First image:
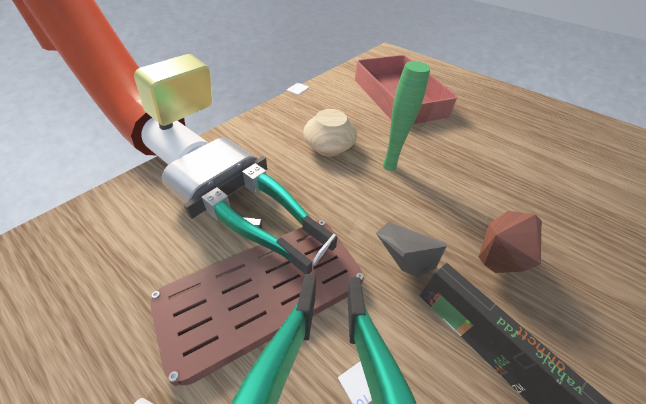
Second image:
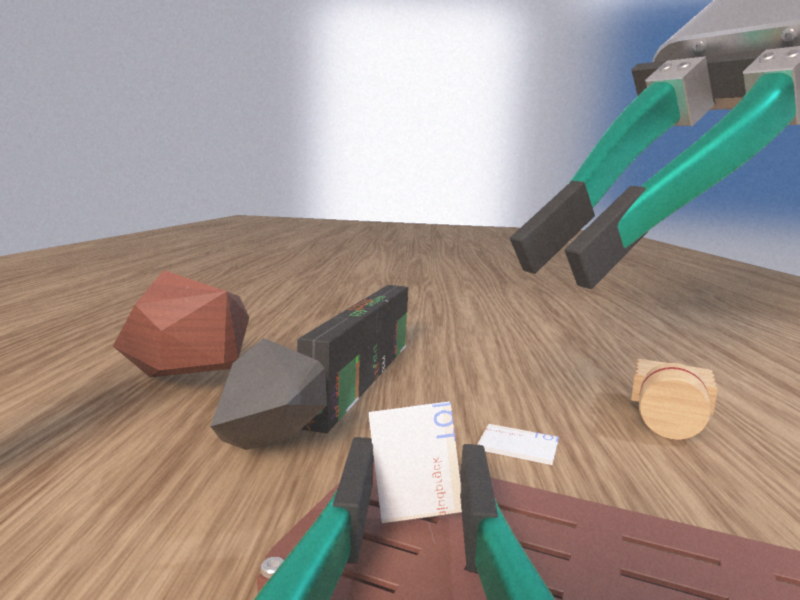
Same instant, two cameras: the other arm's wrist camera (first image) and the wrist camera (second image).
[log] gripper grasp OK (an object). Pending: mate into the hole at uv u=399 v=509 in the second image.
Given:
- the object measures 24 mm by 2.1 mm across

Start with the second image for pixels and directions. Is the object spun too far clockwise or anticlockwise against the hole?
anticlockwise
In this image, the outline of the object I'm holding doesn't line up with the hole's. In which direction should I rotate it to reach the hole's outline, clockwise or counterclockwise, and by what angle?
Clockwise, 26°.
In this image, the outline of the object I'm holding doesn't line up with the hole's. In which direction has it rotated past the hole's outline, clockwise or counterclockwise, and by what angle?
Counterclockwise, 26°.
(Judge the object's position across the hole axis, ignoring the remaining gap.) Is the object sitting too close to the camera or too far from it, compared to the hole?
Too close
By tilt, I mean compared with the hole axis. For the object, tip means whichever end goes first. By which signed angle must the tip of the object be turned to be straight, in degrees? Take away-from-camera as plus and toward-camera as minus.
+13°
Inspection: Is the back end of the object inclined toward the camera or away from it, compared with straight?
The back end is inclined 13° away from the camera.
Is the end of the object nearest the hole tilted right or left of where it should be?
right
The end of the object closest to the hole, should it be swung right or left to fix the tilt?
It should be swung left.
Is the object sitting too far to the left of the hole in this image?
No
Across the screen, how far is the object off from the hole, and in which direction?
7.1 mm to the right
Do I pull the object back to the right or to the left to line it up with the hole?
left
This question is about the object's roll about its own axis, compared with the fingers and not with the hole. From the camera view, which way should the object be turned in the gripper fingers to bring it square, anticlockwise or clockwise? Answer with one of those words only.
clockwise
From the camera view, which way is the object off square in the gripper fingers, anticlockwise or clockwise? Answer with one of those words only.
anticlockwise
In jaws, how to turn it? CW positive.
+6°
